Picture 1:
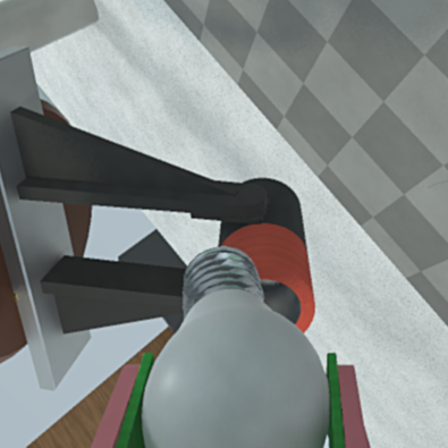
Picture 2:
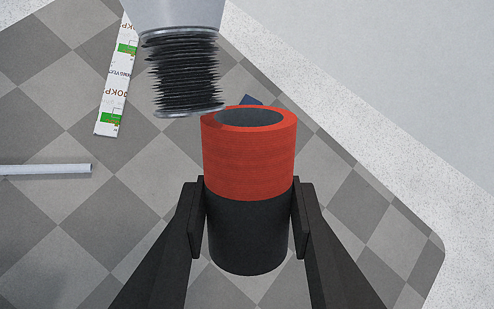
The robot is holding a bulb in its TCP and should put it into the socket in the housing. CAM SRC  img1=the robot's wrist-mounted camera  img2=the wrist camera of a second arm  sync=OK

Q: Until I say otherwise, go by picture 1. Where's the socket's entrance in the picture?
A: [263, 310]

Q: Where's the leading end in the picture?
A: [220, 277]

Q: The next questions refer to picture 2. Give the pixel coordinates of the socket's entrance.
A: [248, 116]

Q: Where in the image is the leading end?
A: [190, 113]

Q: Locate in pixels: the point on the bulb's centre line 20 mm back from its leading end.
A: [177, 18]

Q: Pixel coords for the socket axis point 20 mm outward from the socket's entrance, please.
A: [249, 33]

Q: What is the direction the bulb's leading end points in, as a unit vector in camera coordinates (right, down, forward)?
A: [0.09, 0.96, 0.26]

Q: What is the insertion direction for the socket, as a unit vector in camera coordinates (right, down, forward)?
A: [0.00, 0.92, 0.40]

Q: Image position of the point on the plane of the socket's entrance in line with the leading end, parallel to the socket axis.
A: [191, 126]

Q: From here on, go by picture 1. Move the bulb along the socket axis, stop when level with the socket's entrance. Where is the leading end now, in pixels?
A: [221, 267]

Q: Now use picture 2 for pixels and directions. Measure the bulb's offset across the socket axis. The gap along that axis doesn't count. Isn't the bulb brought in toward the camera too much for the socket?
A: Yes

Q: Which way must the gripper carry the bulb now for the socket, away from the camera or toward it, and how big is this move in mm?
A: Away from the camera, 7.9 mm.

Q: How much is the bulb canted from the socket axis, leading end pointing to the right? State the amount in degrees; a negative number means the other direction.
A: +4

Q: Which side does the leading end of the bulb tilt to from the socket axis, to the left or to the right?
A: Right

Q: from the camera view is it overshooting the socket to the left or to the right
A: to the left

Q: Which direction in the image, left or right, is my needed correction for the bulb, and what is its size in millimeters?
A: Right, 14.1 mm

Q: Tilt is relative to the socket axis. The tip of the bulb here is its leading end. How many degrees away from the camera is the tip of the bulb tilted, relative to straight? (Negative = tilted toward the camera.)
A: -9°

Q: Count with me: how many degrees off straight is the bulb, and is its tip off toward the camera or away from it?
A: 9 degrees, toward the camera.

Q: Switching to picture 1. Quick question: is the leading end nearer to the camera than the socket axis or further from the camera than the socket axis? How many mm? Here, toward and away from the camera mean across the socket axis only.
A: Nearer, 12.4 mm

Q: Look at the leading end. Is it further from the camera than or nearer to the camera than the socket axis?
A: Nearer

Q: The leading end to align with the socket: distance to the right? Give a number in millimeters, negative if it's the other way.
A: +10.3

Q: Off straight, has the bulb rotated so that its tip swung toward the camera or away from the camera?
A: Away from the camera

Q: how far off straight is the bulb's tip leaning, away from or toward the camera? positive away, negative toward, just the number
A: +6°
